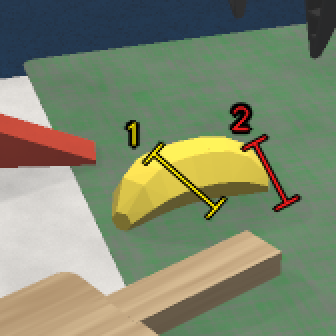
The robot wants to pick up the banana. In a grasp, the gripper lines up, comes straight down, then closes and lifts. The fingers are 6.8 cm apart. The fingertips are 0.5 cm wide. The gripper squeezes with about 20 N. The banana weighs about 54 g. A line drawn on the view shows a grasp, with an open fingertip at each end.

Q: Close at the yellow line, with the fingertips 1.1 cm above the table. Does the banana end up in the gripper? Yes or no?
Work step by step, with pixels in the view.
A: Open fingertips: (153, 153) and (215, 208)
Way in: clear.
The fingers overlap it by 2.0 cm from their tips.
Width at the pads: 3.4 cm
Once gripped, the pads press on it head-on.
Weight: about 54 g
Center of mass: (186, 177), 0.3 cm horizontally from the middle of where it's gripped
The pads can hold that.
Answer: Yes
